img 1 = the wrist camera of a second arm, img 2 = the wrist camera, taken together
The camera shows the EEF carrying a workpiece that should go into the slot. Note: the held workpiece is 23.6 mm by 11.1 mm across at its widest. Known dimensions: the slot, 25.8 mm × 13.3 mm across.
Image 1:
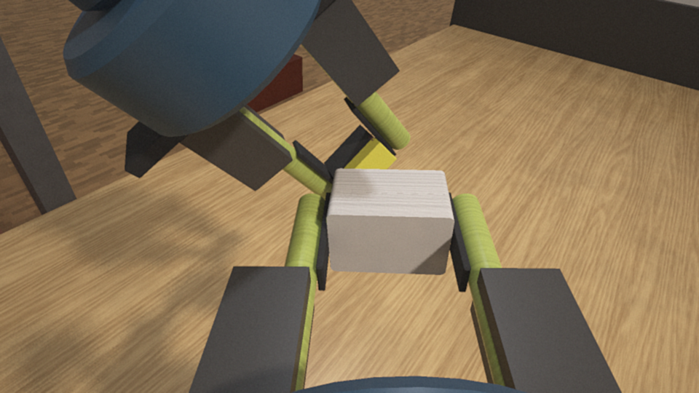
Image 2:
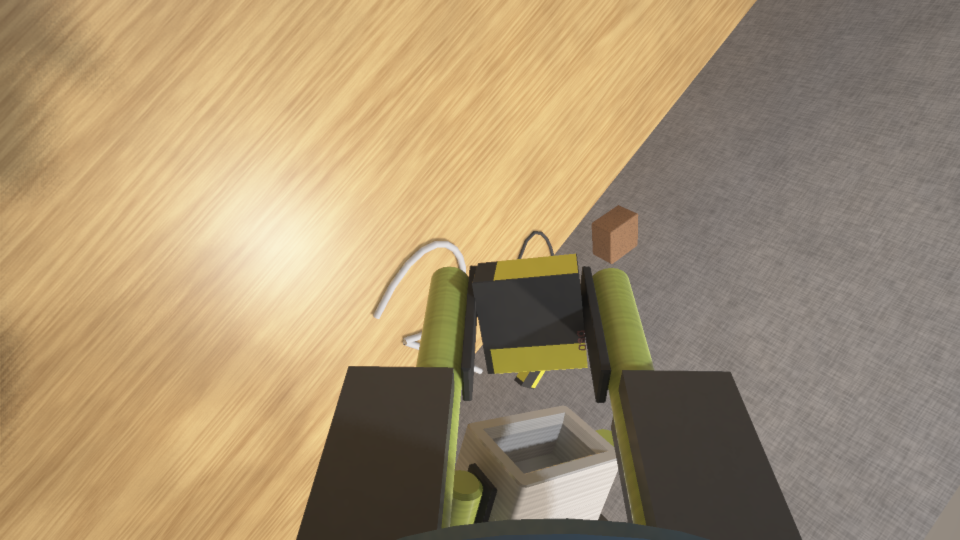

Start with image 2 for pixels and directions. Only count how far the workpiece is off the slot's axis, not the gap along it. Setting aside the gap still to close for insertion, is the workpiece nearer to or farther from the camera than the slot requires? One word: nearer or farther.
nearer
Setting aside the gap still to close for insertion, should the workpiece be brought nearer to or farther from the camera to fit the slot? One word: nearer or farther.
farther
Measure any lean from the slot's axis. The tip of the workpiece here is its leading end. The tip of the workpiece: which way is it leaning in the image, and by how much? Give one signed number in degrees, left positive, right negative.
-21.0°
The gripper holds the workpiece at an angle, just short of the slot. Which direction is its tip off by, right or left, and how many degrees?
Right, 21.0 degrees
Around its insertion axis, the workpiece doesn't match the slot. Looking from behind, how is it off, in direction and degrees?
Clockwise by 41.1°
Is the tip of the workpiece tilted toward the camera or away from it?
away
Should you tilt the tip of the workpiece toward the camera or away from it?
toward
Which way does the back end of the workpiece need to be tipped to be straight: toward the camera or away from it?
The back end needs to be tipped away from the camera.
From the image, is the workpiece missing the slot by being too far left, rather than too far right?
Yes
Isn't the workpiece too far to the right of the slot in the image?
No
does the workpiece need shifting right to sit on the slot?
yes
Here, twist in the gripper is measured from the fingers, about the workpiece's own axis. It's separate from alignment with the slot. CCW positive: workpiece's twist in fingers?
-4.3°
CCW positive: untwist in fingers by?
+4.3°
